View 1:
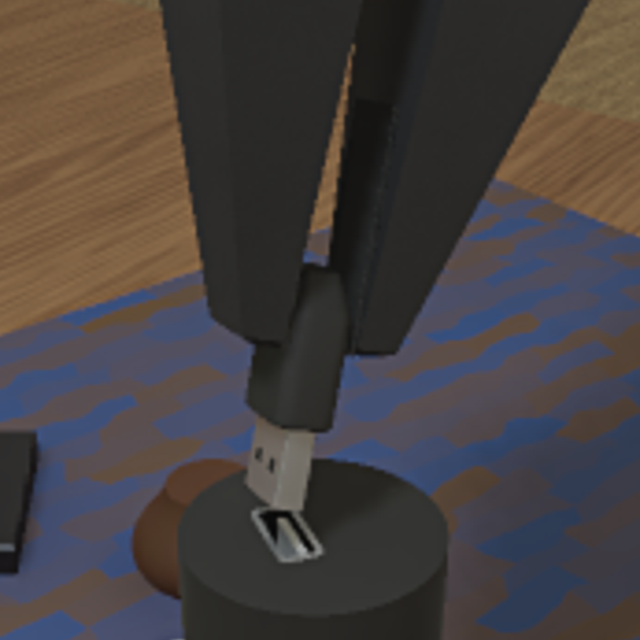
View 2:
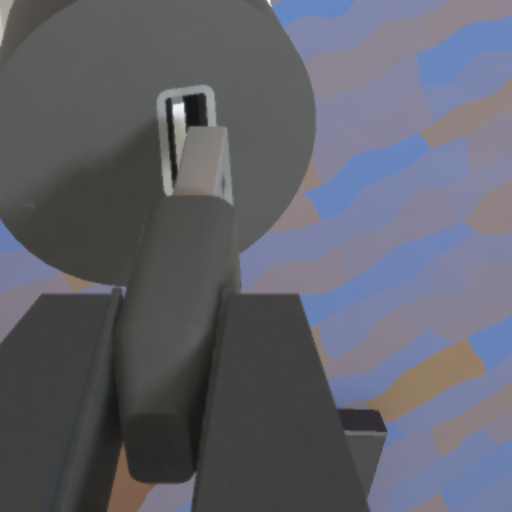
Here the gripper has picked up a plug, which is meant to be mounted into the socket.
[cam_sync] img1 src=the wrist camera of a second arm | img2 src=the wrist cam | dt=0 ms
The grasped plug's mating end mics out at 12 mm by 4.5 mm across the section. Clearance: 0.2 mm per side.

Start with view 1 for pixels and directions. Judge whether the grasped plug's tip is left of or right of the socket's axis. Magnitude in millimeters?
2 mm left

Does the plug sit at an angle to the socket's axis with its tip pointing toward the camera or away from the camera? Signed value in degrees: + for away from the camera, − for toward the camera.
-18

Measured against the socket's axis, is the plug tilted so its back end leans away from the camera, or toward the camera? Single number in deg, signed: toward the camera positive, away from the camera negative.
-18

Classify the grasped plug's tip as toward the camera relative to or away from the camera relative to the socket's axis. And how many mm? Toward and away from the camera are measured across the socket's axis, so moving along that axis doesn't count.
0 mm

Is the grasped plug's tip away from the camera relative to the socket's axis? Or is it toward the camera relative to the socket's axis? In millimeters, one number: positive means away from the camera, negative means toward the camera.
0
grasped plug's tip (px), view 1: [273, 498]
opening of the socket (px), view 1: [286, 532]
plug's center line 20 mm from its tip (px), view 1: [296, 362]
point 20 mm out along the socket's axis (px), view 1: [285, 414]
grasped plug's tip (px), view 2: [211, 165]
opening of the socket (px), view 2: [188, 141]
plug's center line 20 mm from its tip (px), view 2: [183, 311]
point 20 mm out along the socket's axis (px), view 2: [209, 232]
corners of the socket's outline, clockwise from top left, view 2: [164, 97], [205, 92], [212, 184], [172, 191]
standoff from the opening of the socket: 6 mm
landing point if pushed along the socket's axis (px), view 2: [204, 140]
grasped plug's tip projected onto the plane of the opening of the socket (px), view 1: [273, 534]

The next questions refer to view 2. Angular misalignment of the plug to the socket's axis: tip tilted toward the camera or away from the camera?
toward
